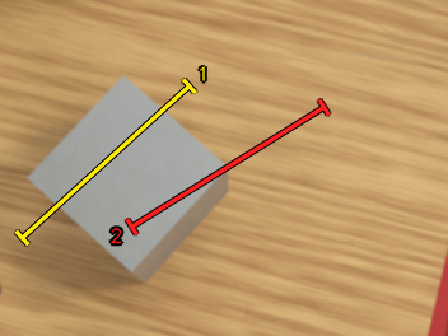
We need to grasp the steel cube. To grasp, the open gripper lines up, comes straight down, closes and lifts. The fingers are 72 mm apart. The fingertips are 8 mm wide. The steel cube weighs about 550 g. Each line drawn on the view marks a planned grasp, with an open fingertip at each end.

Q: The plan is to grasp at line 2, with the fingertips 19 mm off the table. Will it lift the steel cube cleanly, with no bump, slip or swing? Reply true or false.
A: false
